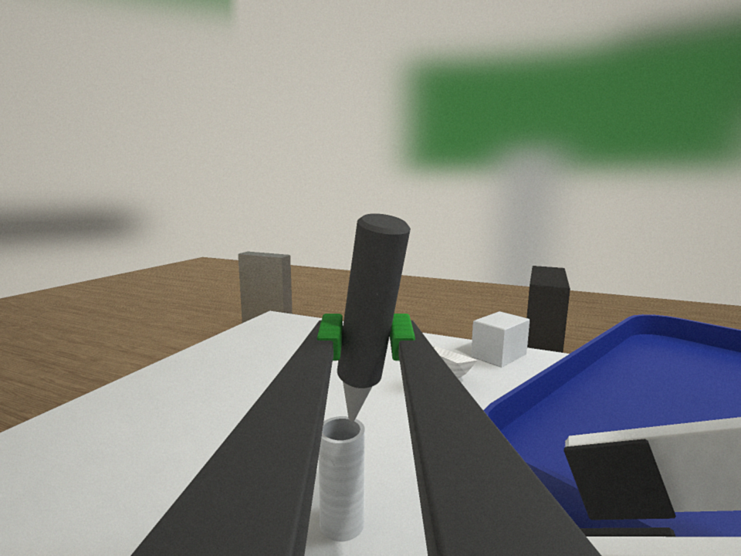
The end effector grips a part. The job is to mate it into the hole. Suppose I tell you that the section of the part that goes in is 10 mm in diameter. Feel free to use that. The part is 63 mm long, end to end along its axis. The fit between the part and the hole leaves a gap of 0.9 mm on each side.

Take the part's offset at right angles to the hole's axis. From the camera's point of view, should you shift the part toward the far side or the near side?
The far side
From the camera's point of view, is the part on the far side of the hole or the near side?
The near side
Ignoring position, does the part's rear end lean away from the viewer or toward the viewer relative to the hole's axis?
Toward
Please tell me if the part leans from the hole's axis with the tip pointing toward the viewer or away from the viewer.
Away
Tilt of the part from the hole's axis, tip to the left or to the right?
Left
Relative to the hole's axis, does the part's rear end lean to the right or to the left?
Right
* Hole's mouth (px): (341, 429)
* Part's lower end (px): (351, 419)
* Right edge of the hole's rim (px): (360, 428)
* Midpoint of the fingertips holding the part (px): (366, 324)
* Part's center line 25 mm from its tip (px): (362, 351)
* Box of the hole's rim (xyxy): [322, 418, 360, 440]
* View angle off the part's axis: 46°
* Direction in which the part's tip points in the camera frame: [-0.14, 0.90, 0.42]
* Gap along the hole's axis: 5 mm
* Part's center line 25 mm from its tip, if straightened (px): (351, 341)
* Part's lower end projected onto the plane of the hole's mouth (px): (351, 433)
